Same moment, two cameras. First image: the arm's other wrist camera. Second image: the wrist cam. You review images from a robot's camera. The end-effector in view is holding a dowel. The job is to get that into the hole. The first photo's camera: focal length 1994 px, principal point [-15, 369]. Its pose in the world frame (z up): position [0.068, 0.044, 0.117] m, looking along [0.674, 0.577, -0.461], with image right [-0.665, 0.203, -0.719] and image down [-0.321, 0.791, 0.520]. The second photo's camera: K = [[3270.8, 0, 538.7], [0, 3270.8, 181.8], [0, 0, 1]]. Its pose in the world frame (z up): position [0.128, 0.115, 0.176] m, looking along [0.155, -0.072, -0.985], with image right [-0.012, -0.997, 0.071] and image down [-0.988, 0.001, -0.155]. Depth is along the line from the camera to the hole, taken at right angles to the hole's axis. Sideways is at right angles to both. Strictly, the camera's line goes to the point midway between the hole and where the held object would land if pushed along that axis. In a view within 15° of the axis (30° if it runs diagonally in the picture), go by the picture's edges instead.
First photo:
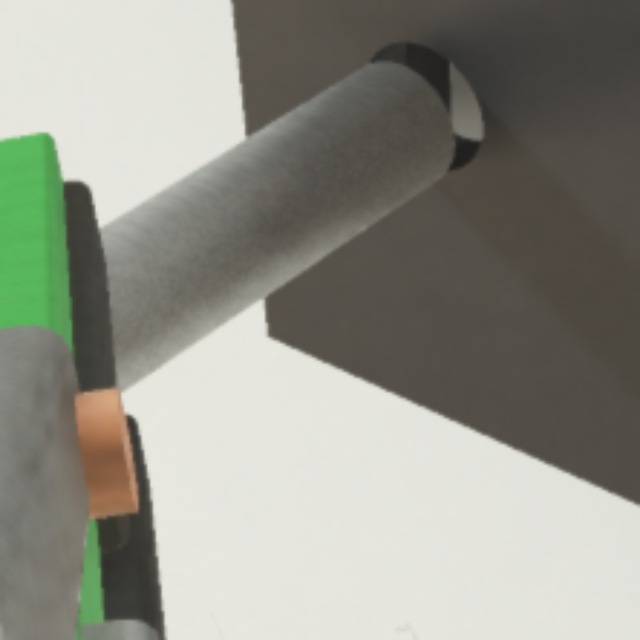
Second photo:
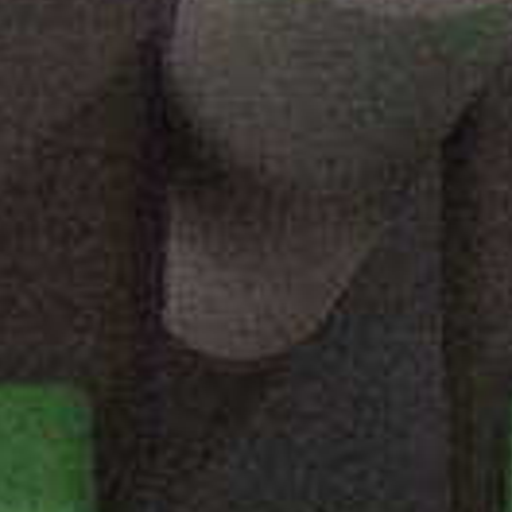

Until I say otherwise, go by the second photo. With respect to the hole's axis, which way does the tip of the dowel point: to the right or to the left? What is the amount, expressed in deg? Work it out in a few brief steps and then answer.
Tip at [241, 260]
50 mm back along its center line: [320, 56]
If it were straight, that would be at [212, 54]
The difference has a component of 108.2 px to the right
At about 31.13 px/mm, that's 108.2 / 31.13 = 3.5 mm
Its tail end leans asin(3.5 / 50) = 4° that way, so its tip points to the left
So: 4 degrees left
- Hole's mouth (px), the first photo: [422, 107]
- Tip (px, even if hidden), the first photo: [404, 121]
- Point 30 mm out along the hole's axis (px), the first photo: [132, 323]
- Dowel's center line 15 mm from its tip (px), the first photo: [263, 211]
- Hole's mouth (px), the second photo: [242, 265]
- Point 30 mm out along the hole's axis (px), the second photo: [228, 165]
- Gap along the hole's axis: 2.1 mm
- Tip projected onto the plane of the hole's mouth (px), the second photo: [242, 265]
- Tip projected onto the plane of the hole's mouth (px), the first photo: [422, 107]
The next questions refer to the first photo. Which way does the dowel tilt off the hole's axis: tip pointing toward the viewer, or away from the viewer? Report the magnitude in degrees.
3 degrees away
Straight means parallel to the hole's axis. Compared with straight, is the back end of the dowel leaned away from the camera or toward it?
Toward the camera
